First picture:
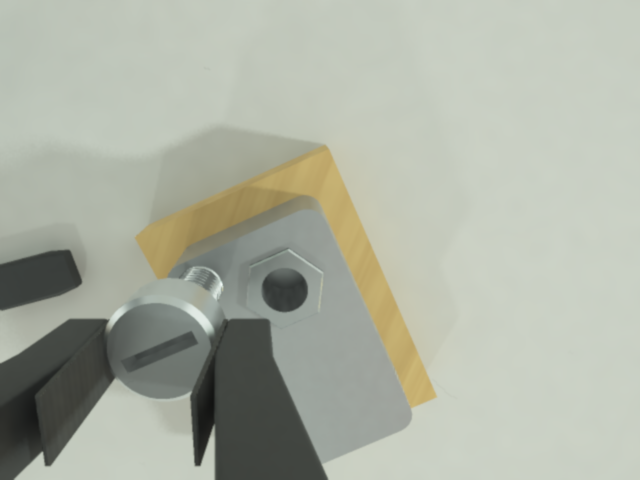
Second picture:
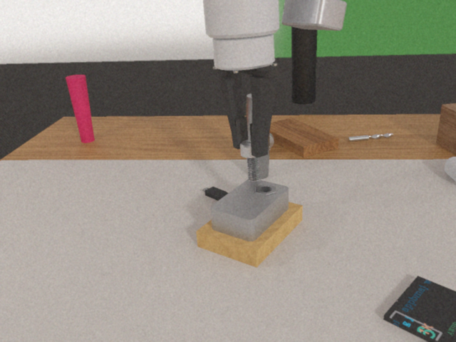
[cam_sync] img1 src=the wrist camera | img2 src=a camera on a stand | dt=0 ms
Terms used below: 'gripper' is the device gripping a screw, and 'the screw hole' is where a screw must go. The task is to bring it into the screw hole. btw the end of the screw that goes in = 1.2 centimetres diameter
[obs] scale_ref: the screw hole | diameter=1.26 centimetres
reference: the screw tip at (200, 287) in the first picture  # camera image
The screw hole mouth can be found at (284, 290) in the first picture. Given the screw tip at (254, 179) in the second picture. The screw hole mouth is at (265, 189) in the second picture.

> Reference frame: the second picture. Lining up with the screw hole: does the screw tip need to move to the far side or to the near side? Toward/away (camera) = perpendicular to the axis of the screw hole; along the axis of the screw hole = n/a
near side
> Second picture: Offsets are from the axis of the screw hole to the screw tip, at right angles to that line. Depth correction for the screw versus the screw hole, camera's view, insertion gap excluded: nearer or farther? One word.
nearer
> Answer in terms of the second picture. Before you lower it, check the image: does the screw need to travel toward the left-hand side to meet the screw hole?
No
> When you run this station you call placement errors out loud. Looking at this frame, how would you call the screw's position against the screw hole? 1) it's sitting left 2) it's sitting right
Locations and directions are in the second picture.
1
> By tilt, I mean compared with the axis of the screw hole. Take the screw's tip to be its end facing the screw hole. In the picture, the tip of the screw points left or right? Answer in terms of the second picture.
right
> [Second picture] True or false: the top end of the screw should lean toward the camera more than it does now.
True
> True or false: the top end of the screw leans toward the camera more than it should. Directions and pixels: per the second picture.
False
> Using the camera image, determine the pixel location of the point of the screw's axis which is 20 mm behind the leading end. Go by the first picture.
(182, 315)
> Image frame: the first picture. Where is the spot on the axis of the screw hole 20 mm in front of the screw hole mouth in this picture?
(284, 319)
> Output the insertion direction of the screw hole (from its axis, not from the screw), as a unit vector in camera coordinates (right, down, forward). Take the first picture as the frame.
[-0.06, -0.25, 0.97]
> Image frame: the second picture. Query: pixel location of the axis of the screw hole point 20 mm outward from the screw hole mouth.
(265, 170)
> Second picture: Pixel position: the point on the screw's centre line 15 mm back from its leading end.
(253, 165)
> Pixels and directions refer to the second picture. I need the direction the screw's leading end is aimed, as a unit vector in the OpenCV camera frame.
[0.07, 0.92, 0.38]
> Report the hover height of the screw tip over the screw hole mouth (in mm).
1.4
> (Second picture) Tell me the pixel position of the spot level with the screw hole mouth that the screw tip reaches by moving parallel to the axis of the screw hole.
(254, 180)
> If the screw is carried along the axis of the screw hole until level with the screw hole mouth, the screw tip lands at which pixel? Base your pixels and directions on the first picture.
(201, 285)
